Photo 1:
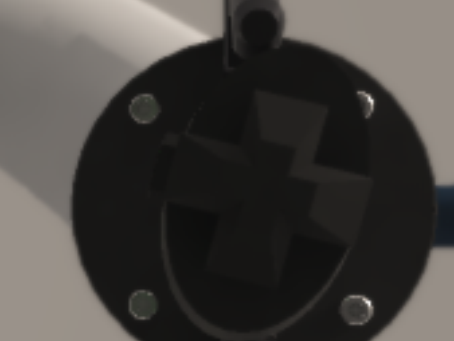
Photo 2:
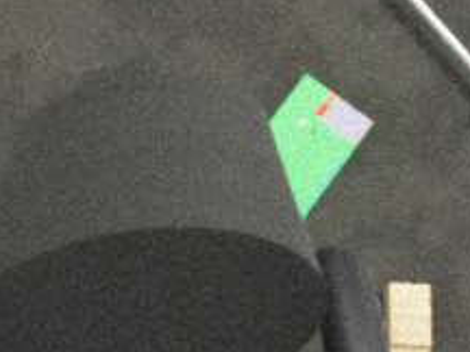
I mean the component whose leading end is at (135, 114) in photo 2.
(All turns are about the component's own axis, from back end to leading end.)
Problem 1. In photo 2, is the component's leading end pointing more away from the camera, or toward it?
Away
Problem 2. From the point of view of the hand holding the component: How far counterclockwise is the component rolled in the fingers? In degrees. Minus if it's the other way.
15
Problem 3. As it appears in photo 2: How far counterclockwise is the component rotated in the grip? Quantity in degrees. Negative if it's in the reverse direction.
15
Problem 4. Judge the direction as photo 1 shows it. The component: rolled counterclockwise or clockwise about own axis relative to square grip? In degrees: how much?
Clockwise, 15°
